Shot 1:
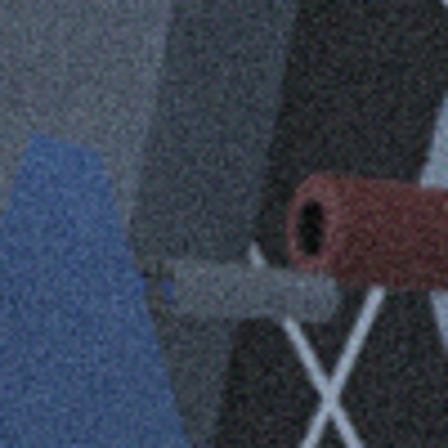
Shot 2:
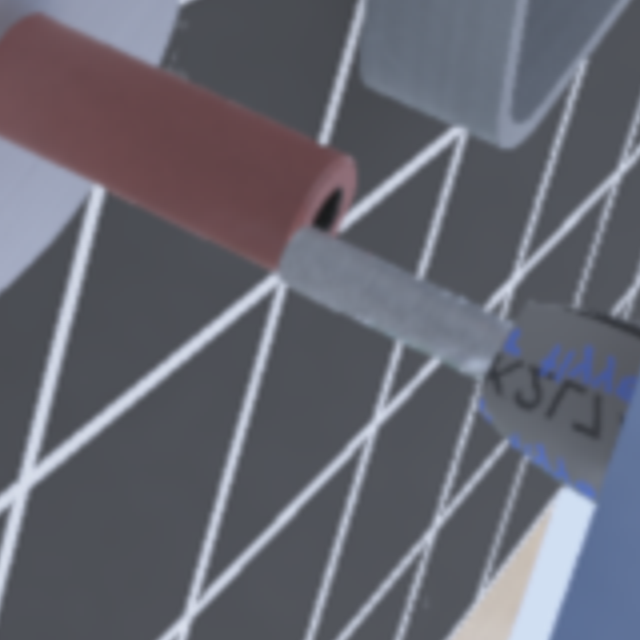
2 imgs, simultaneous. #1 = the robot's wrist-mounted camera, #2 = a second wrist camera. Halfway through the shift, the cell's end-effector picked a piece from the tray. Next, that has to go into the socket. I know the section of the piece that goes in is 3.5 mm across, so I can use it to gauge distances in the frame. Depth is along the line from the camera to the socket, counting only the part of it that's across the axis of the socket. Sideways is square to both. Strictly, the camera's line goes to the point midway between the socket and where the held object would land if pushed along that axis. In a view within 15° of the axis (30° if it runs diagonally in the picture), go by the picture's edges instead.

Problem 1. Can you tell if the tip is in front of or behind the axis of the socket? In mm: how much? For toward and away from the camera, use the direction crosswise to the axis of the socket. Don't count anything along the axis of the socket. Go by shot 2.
in front, 6 mm
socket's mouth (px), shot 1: [310, 228]
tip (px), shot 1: [325, 297]
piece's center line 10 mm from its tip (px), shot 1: [202, 288]
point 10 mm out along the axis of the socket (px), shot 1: [192, 218]
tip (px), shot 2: [293, 253]
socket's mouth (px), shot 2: [325, 219]
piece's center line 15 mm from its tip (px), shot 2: [524, 364]
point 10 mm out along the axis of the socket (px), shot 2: [470, 289]
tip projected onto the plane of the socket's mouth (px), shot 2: [277, 245]
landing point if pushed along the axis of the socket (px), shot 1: [338, 298]
